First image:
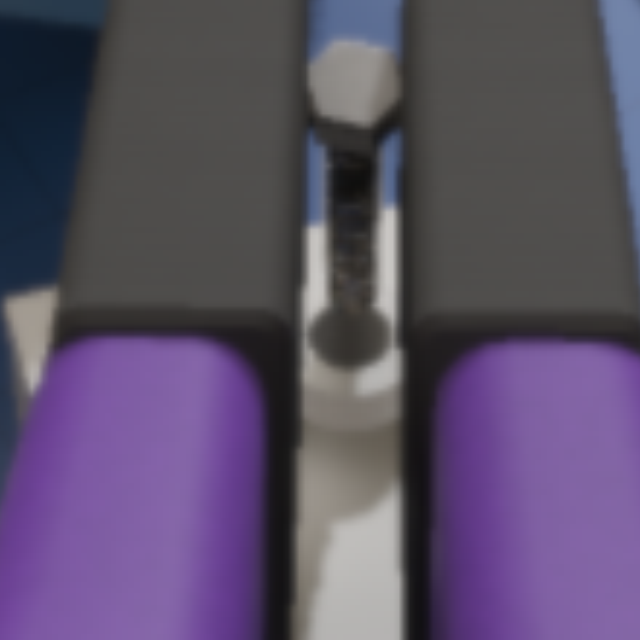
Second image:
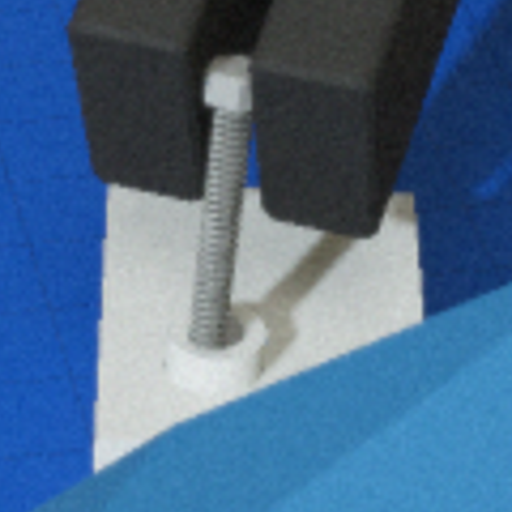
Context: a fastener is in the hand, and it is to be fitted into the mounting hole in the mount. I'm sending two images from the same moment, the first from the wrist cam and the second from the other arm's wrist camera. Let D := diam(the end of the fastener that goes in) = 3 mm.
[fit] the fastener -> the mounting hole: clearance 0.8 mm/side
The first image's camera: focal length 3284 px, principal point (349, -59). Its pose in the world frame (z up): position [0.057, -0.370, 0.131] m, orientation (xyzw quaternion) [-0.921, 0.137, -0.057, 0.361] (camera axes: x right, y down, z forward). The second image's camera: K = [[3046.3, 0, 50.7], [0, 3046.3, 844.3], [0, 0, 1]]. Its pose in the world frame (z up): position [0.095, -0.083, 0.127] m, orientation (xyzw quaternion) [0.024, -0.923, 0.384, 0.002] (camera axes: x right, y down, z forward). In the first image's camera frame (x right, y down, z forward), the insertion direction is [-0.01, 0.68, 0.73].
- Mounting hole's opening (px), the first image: (350, 335)
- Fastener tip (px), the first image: (352, 291)
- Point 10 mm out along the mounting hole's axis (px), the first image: (351, 215)
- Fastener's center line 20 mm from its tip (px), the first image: (354, 101)
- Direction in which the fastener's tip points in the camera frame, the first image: [0.00, 0.54, 0.84]
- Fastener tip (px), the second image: (205, 344)
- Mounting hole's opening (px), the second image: (216, 331)
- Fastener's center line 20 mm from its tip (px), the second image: (237, 89)
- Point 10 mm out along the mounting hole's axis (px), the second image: (225, 218)
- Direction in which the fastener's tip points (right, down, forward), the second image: [-0.08, 0.81, 0.57]
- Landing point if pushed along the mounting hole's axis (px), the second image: (205, 349)
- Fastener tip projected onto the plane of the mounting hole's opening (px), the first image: (352, 295)

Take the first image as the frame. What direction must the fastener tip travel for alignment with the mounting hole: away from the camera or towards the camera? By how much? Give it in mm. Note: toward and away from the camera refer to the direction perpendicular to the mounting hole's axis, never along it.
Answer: Towards, 2.5 mm

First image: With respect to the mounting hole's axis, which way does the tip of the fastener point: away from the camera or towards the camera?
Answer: Away

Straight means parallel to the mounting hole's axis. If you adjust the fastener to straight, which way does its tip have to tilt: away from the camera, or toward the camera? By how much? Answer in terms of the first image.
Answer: Toward the camera, 10 degrees
